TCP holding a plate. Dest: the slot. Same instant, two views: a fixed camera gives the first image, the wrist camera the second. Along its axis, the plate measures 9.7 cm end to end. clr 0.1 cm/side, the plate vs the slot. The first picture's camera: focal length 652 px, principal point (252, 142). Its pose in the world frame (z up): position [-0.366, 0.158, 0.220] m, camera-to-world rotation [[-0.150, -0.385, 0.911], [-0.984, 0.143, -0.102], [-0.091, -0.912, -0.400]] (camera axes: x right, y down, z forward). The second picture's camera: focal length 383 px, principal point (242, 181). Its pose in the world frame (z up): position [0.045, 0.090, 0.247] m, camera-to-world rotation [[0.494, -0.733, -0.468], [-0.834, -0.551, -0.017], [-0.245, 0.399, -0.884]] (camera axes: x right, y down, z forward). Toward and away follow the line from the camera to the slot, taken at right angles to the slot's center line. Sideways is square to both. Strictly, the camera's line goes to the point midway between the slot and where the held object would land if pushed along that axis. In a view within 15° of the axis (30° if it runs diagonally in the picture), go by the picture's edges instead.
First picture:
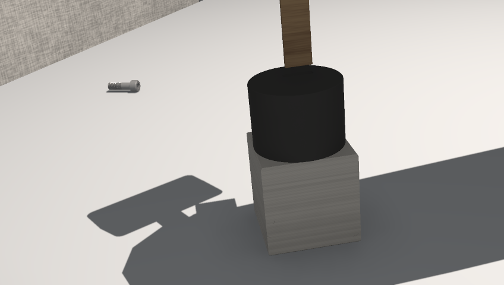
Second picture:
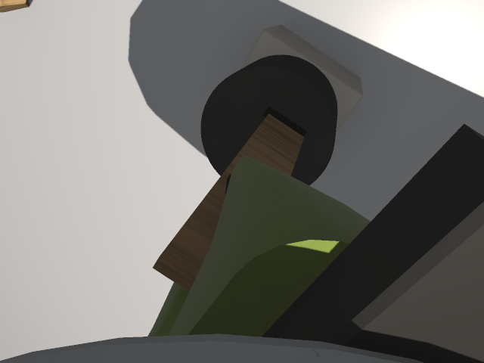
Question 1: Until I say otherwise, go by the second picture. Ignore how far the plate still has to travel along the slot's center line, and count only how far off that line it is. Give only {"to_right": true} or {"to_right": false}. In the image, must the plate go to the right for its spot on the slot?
{"to_right": false}
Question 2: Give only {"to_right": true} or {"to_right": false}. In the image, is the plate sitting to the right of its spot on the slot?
{"to_right": true}
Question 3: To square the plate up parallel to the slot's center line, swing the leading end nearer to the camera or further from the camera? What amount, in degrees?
0.0°
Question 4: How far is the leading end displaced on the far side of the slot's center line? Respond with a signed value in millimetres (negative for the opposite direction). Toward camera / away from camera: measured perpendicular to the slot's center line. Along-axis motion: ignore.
+0.2
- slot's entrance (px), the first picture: (297, 74)
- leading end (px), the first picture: (298, 65)
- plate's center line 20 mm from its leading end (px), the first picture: (296, 32)
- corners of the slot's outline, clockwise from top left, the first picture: (281, 74), (311, 70), (313, 73), (283, 77)
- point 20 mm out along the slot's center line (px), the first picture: (295, 41)
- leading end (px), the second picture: (284, 128)
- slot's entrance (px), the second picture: (284, 123)
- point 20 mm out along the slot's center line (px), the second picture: (276, 138)
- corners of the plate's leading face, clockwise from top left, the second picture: (268, 113), (304, 137), (300, 142), (264, 119)
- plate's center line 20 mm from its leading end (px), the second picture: (275, 144)
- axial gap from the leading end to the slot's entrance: 5.1 mm
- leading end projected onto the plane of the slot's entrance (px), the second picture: (286, 124)
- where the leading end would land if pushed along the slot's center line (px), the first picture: (299, 73)
